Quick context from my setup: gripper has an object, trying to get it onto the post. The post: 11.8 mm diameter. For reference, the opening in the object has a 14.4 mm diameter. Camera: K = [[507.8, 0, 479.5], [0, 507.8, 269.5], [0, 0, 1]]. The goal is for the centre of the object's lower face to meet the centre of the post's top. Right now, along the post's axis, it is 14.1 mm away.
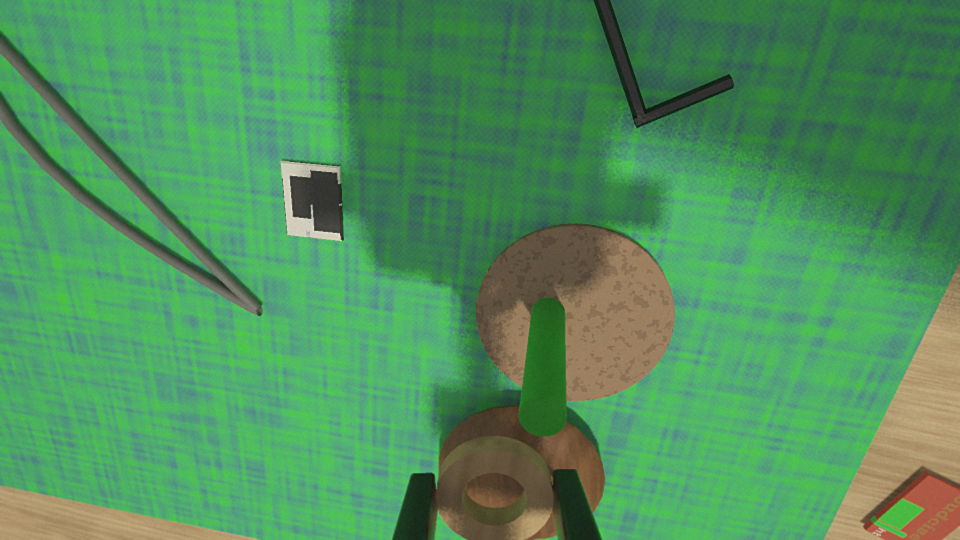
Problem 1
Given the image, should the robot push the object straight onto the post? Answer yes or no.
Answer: No. Tilt the object's tail end 6° left and 4° to the far side, pivoting on its leading end. Move the object 9.6 mm right and 9.3 mm to the near side. Then slide it straight on.
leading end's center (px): (494, 482)
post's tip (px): (542, 417)
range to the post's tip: 13.1 cm
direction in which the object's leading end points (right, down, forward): [0.04, -0.32, 0.95]
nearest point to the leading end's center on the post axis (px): (540, 457)
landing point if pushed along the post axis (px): (501, 441)
